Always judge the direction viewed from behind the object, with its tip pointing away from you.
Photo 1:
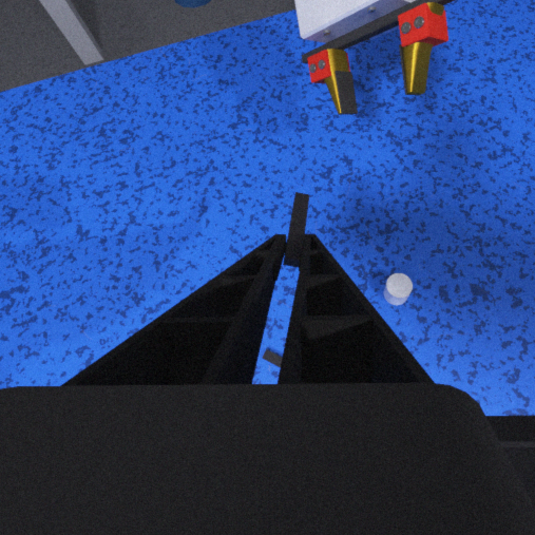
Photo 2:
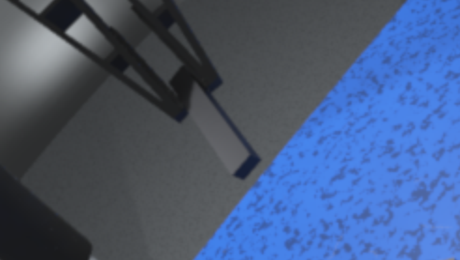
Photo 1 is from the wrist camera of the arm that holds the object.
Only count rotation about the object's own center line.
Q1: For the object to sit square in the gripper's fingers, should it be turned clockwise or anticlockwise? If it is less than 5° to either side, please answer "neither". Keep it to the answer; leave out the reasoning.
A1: anticlockwise

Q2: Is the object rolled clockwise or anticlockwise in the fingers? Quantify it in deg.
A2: clockwise, 13.4°
